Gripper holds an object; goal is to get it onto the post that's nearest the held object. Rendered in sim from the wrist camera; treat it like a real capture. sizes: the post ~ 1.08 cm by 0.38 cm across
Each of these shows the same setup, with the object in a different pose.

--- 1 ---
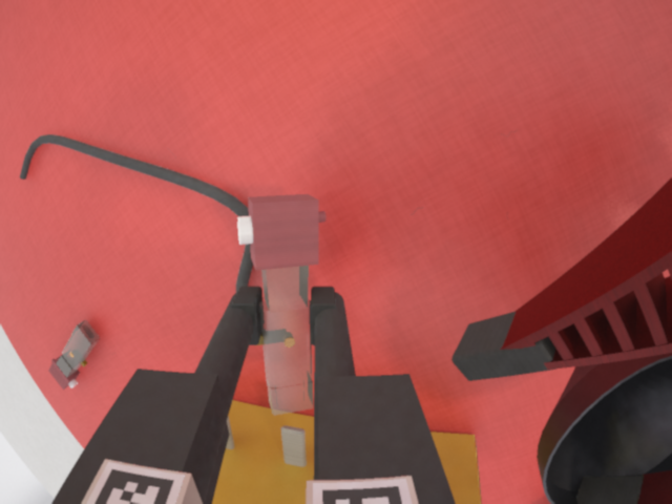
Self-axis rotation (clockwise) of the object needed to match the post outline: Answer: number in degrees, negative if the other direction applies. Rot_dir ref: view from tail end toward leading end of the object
31

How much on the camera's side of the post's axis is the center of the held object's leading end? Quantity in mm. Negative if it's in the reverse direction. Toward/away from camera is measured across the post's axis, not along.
0.1

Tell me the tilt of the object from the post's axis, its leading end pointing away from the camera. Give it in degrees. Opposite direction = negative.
0

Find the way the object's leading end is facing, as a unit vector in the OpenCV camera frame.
[-0.01, 0.95, 0.31]

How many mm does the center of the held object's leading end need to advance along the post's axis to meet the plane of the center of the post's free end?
14.1 mm

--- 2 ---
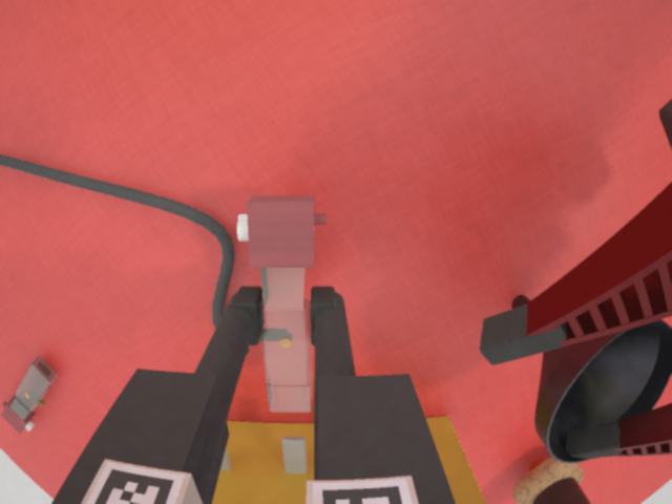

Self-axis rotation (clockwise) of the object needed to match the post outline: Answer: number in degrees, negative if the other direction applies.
0

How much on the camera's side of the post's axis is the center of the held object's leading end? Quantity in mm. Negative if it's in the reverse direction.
0.0

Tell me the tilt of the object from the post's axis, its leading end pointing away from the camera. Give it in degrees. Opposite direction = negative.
0

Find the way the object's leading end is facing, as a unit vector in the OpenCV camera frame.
[-0.01, 0.95, 0.31]

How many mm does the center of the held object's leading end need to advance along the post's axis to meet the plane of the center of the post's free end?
20.4 mm

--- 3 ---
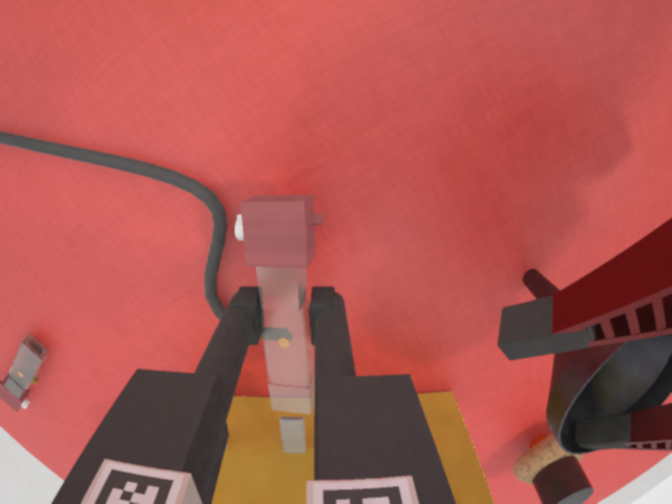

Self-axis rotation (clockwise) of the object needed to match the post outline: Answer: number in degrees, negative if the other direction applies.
-11

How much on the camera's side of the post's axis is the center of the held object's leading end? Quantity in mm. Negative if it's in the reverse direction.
-0.7

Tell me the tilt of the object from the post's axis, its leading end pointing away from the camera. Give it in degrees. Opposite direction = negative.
-7

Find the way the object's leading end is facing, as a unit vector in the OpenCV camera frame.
[0.02, 0.95, 0.31]

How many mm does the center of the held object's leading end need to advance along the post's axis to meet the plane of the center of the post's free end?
7.8 mm

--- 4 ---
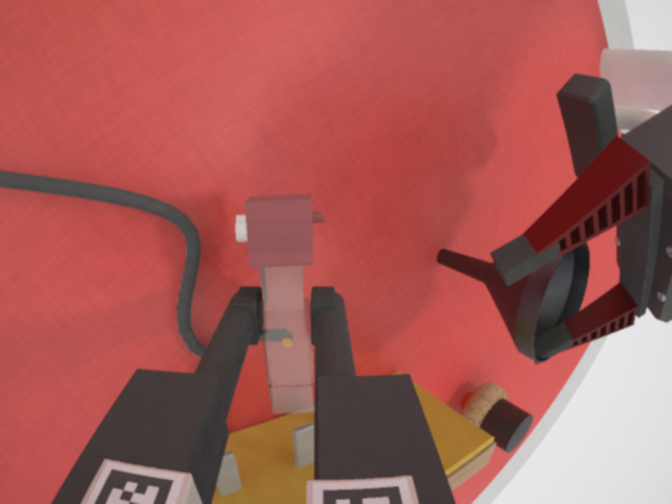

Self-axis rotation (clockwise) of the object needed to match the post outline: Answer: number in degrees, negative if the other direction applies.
-27

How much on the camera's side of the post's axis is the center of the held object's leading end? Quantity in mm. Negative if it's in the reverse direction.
-2.0

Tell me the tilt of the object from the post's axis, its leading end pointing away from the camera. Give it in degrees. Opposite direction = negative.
-1

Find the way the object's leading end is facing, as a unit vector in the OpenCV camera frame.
[0.02, 0.95, 0.30]

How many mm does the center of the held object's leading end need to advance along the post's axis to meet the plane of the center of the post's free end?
10.8 mm

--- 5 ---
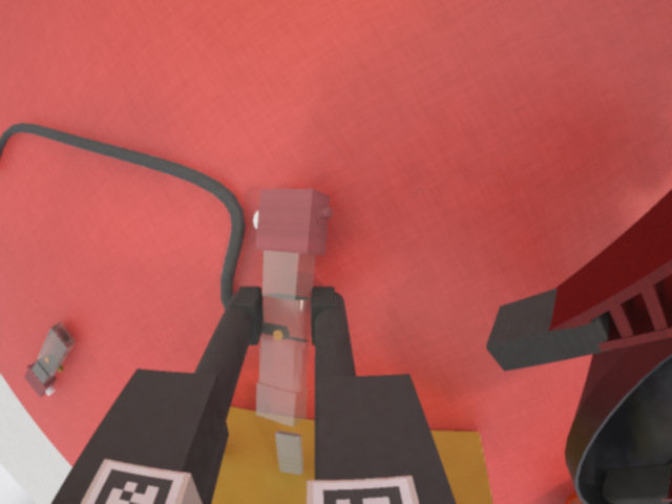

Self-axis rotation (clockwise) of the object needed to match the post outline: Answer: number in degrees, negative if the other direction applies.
-15

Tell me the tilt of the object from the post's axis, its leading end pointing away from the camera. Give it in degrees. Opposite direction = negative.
-16

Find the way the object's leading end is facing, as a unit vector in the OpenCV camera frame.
[-0.08, 1.00, 0.02]

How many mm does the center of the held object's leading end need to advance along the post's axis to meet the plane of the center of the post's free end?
9.6 mm

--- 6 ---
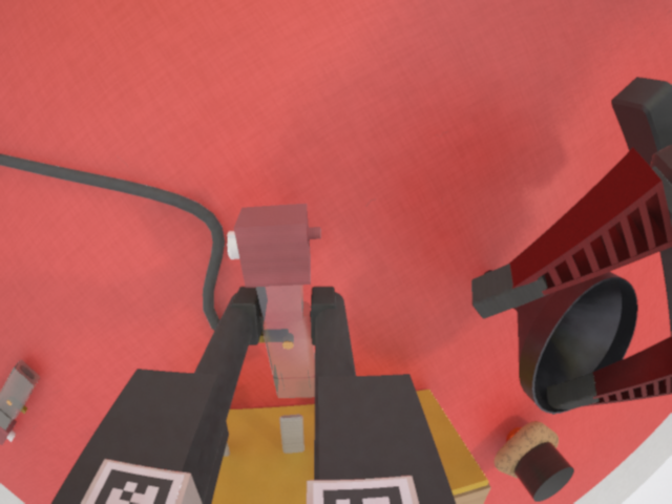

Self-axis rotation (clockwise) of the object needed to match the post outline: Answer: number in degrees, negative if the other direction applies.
-8

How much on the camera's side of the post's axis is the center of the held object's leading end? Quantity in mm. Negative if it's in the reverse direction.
-1.1

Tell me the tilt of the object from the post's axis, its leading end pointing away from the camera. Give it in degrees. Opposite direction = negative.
15

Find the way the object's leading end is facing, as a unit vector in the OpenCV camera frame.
[0.03, 0.83, 0.55]

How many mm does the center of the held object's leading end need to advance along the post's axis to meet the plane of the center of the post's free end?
15.4 mm

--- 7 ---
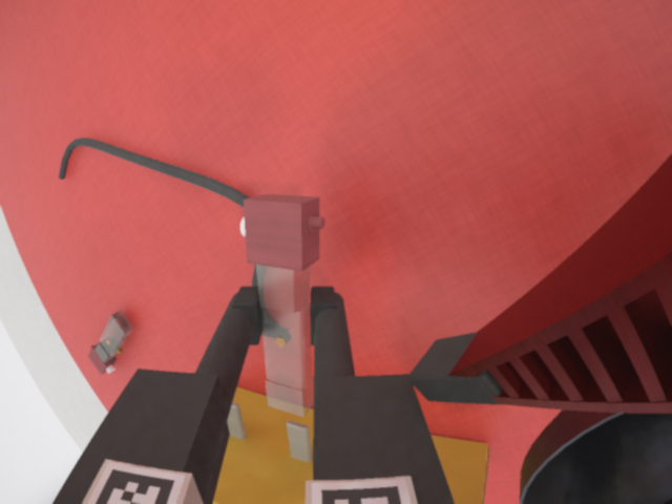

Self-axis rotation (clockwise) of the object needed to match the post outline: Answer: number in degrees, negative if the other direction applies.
0

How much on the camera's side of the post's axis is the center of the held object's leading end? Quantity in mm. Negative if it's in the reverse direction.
3.2

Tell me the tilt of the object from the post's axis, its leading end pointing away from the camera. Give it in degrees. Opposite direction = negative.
-1

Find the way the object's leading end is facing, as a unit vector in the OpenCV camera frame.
[-0.01, 0.95, 0.31]

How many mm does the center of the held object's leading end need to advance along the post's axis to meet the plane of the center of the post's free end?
15.2 mm
